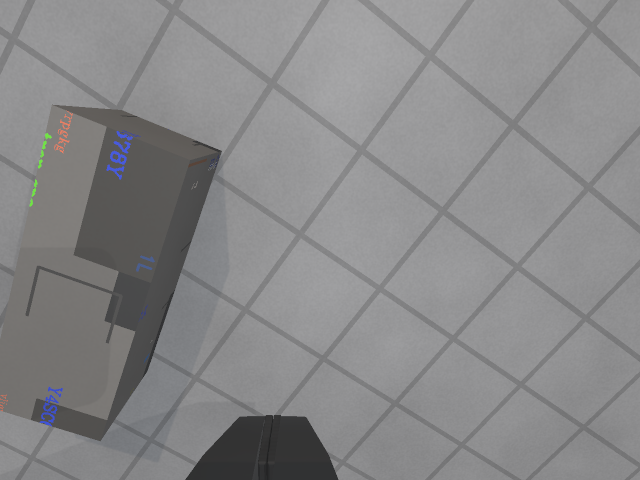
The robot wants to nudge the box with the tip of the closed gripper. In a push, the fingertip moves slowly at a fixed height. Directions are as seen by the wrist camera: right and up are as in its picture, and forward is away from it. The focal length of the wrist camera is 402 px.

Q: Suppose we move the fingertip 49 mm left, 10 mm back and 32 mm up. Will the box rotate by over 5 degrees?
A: Yes
